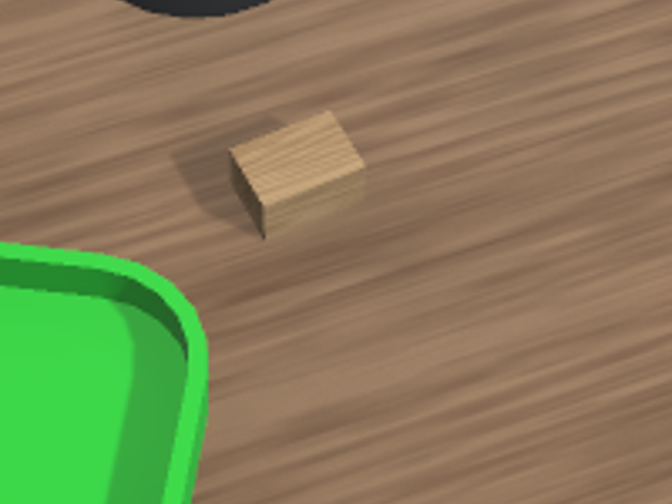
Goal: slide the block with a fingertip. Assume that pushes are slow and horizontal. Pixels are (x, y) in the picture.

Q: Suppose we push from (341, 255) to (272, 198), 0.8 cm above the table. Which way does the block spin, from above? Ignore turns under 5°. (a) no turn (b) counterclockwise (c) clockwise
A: c
